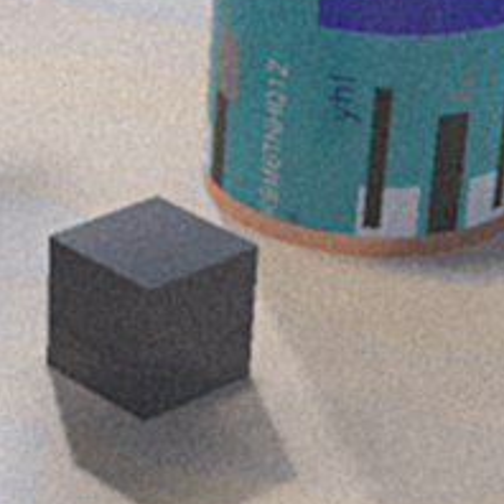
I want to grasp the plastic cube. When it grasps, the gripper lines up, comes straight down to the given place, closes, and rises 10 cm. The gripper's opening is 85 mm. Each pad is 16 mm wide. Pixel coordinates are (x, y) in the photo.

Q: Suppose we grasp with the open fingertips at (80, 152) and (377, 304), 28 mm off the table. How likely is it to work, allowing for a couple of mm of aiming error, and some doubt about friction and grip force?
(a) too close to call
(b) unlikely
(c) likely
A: a
